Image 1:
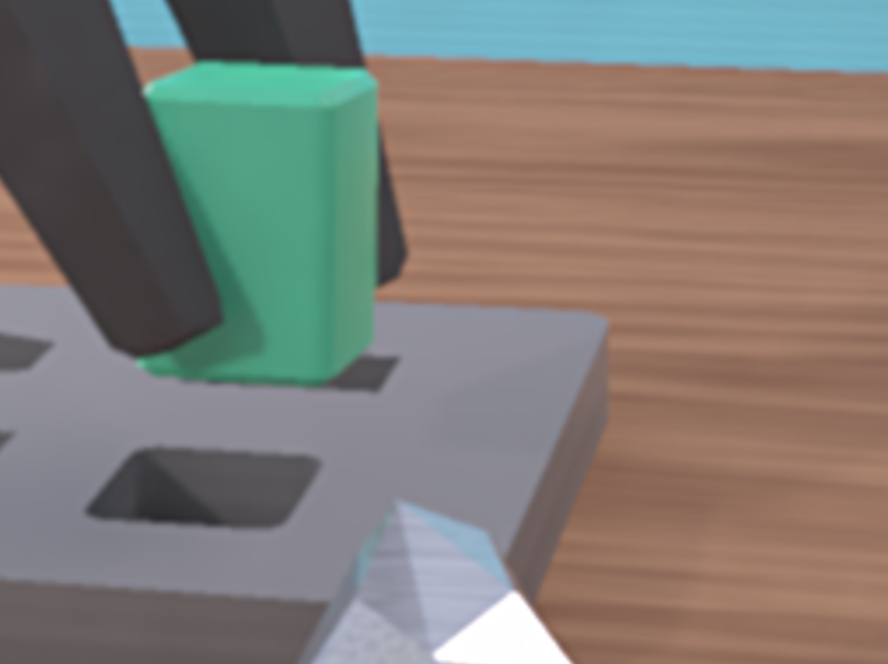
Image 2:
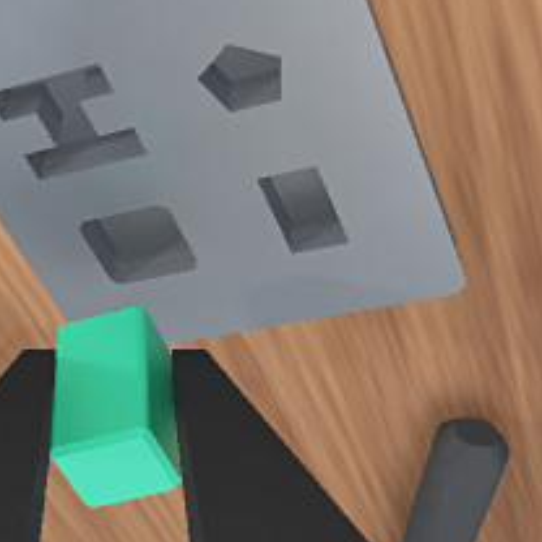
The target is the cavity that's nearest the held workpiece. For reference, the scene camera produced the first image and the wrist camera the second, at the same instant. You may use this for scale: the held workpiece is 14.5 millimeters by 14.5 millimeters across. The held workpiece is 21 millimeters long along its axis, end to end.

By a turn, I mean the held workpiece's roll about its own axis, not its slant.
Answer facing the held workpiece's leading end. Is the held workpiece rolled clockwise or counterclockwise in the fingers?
clockwise
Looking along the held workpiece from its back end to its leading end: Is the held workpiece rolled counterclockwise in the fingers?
yes
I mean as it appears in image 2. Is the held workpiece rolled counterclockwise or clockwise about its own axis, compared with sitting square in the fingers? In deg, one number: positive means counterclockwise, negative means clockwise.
22
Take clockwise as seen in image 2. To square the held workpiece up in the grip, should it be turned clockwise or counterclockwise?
clockwise
